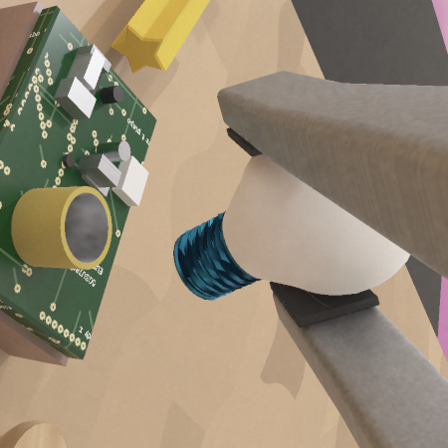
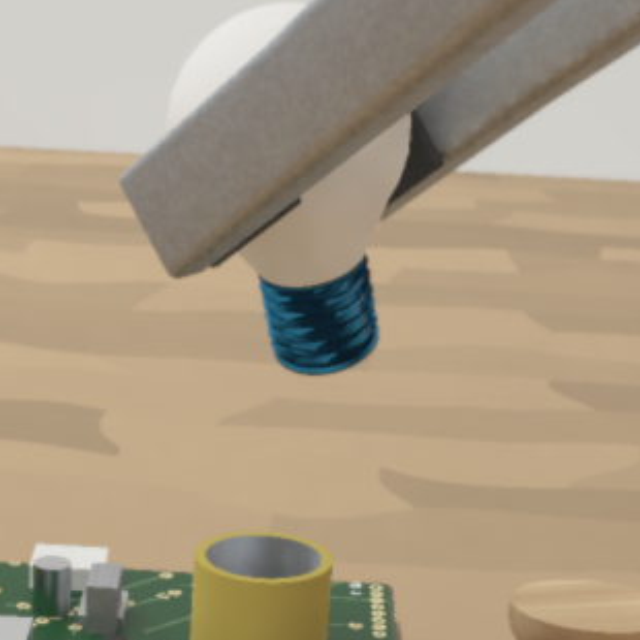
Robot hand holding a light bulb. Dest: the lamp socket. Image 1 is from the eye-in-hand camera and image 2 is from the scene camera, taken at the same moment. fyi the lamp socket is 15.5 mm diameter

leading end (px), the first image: [198, 265]
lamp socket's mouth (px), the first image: [87, 227]
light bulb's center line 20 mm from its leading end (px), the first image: [275, 229]
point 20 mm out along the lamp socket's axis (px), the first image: [162, 227]
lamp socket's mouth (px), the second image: [263, 556]
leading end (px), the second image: [326, 345]
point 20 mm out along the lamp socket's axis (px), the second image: [273, 410]
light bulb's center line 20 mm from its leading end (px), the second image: [302, 211]
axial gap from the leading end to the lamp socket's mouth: 28 mm
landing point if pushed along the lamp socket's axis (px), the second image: [311, 549]
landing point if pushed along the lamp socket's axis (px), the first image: [87, 260]
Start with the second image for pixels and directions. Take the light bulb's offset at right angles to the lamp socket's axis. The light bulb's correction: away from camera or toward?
Toward the camera.
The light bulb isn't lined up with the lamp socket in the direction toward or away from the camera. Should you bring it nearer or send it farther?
Nearer
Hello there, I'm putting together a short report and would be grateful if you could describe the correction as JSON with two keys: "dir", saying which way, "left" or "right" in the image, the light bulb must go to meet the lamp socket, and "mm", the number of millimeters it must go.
{"dir": "left", "mm": 6}
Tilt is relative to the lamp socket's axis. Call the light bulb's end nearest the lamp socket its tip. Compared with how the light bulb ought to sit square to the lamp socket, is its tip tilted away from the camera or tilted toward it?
Away from the camera
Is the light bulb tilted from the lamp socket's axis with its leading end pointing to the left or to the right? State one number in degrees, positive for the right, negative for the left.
12
